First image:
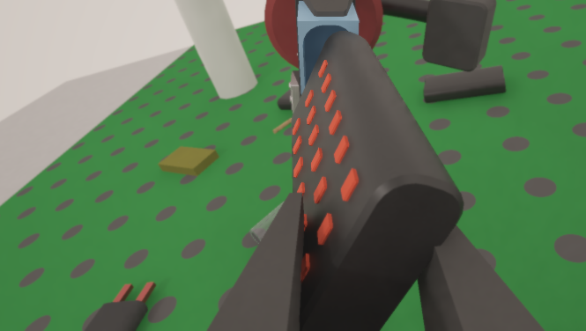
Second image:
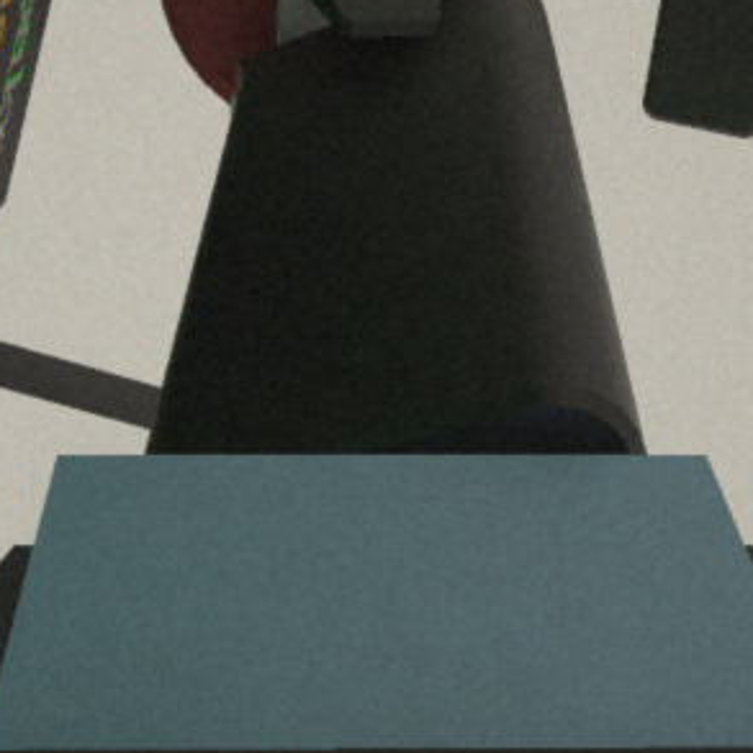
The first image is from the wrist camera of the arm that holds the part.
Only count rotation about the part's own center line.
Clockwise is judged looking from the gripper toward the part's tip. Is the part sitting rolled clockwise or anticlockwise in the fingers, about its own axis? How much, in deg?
Clockwise, 24.4°
